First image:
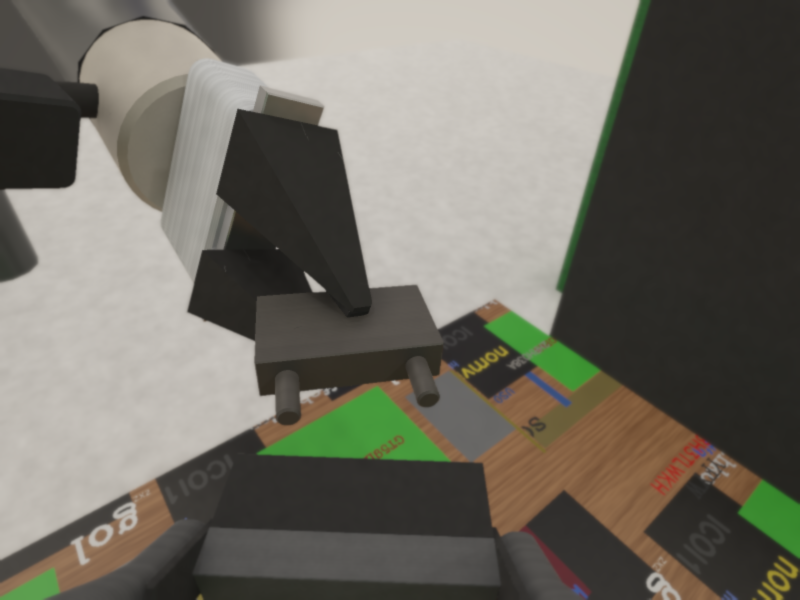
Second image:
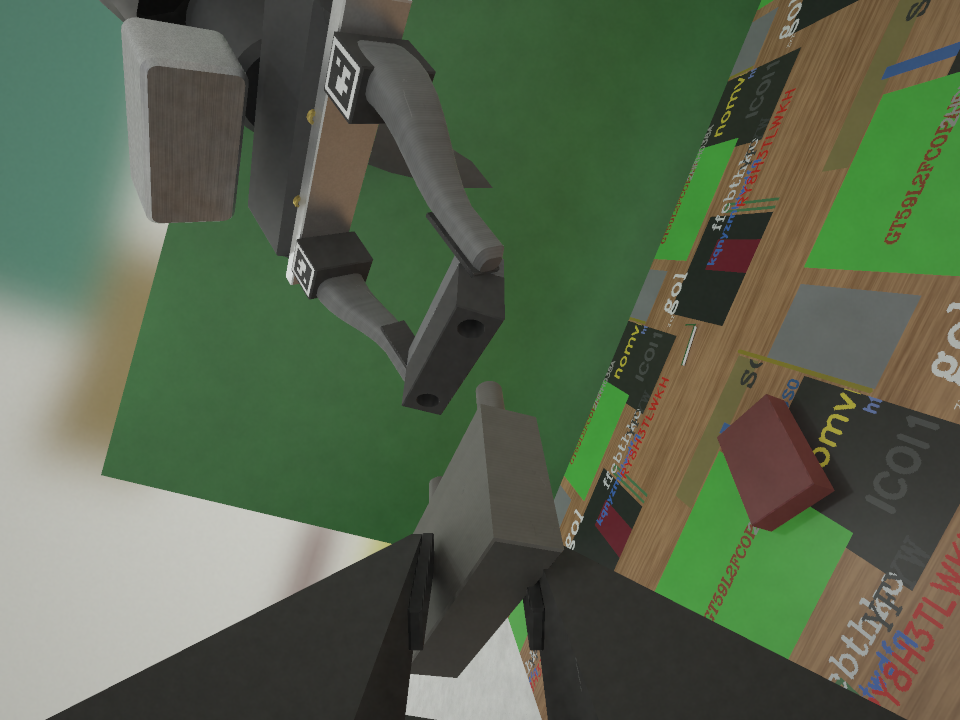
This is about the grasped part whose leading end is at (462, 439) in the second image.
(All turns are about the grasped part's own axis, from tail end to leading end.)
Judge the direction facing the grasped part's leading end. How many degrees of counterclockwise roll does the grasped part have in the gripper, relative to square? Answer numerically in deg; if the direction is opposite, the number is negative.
+21
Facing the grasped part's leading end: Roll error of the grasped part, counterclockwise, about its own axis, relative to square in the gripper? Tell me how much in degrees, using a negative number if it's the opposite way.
+21
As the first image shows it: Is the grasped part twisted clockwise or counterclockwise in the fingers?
Counterclockwise
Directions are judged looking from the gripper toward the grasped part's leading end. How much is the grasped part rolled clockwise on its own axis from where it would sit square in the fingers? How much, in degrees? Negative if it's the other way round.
+21
